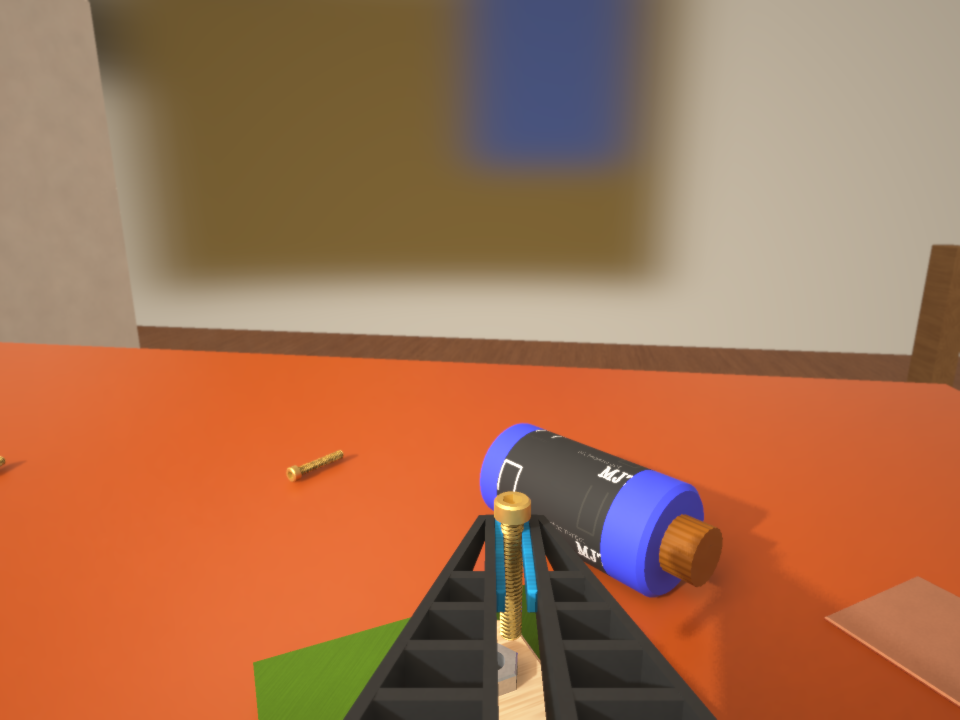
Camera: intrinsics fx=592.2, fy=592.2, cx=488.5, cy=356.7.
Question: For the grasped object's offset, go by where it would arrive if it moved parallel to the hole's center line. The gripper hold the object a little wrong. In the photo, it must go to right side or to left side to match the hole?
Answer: Left side
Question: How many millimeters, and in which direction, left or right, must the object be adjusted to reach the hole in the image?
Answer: 4.4 mm, left
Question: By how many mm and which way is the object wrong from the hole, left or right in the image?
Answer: 4.4 mm right
